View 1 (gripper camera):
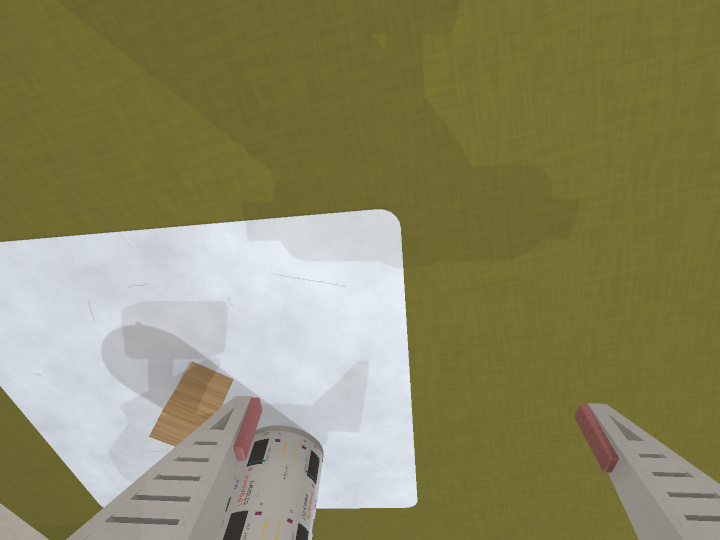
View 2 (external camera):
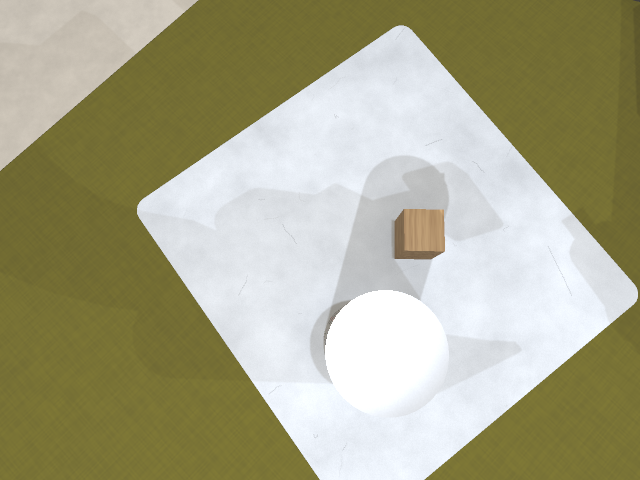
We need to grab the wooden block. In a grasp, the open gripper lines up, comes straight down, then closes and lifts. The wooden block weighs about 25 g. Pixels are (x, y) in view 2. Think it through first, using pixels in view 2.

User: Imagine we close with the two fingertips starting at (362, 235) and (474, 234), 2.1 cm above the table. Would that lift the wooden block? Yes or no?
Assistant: Way in: clear.
The fingers overlap it by 2.2 cm from their tips.
Width at the pads: 2.9 cm
Once gripped, the pads press on it head-on.
Weight: about 25 g
Center of mass: (418, 235), 0.1 cm horizontally from the middle of where it's gripped
The pads can hold that.
Answer: Yes
